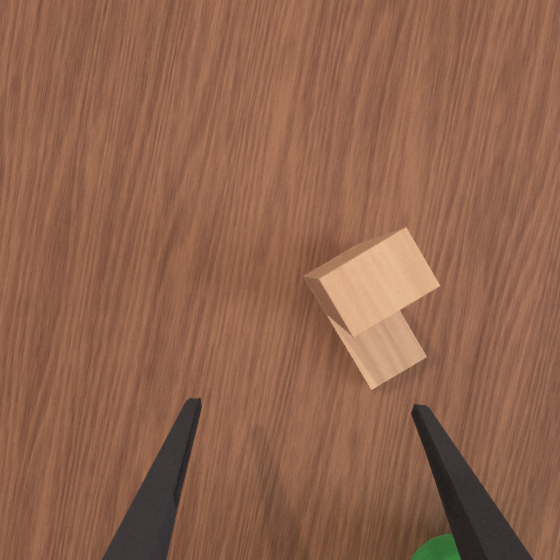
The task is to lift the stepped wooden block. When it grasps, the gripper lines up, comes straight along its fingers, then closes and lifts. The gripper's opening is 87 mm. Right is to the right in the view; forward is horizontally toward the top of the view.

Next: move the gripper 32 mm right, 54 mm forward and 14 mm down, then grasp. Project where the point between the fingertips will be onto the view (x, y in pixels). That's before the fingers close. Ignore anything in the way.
(376, 274)

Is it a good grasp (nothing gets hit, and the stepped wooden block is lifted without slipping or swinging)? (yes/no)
yes
